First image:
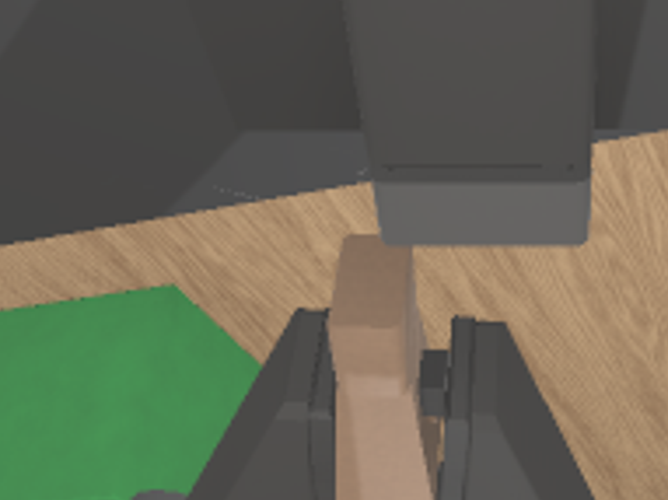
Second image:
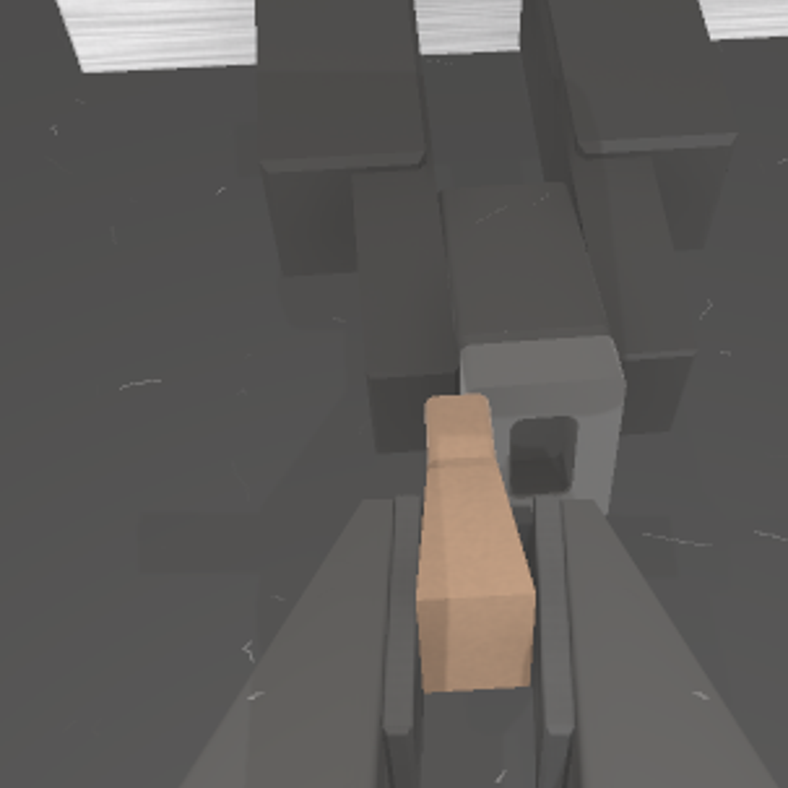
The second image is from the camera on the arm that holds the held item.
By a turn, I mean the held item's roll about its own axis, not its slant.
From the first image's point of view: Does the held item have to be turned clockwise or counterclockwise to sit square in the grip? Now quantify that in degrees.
0 deg
